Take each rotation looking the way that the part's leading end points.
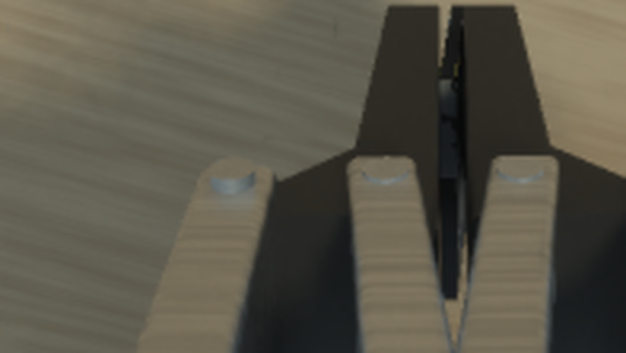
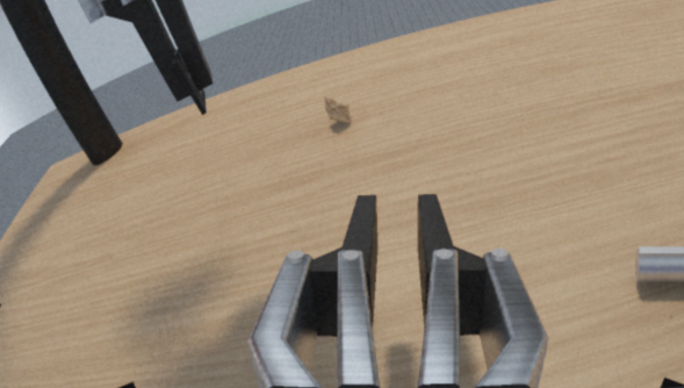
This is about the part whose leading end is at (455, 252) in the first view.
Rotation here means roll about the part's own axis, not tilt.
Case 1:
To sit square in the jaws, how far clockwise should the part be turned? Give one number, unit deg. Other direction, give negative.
-4
